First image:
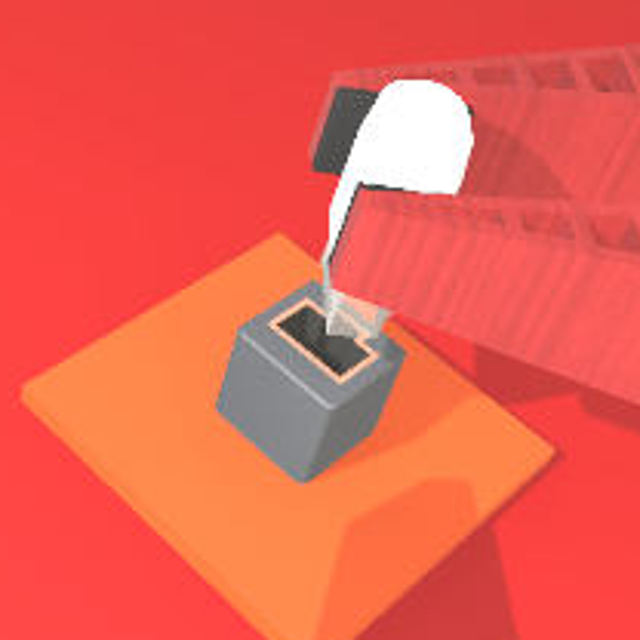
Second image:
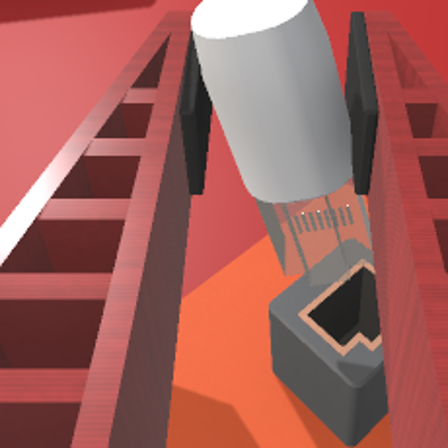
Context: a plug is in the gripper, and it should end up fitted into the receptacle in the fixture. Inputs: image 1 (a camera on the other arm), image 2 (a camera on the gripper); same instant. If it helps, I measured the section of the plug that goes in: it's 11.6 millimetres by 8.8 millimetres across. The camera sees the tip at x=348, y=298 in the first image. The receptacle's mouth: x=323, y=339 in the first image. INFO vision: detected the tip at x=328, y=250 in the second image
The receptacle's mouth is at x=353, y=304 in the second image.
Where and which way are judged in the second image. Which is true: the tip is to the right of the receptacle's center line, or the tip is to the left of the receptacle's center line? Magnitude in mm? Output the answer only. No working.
4 mm left
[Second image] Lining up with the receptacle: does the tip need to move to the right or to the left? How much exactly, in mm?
4 mm right
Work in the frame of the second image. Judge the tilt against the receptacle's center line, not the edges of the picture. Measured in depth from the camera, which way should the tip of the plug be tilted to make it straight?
Away from the camera
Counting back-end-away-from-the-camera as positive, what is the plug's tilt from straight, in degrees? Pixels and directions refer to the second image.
2 degrees
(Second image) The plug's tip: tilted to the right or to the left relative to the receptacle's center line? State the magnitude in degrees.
14° right
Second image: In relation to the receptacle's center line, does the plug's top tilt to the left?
yes
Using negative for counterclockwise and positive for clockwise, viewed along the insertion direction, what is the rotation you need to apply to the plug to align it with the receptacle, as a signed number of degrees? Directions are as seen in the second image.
-43°
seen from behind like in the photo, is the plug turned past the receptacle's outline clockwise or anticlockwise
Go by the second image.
clockwise
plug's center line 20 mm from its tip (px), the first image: x=385, y=213
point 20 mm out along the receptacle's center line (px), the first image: x=360, y=236
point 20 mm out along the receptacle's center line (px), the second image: x=360, y=210
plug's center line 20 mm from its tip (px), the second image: x=291, y=136
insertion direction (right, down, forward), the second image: [0.02, 0.77, 0.63]
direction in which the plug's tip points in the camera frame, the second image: [0.25, 0.78, 0.57]
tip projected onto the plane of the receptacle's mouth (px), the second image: x=326, y=304
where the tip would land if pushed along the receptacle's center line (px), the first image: x=325, y=360
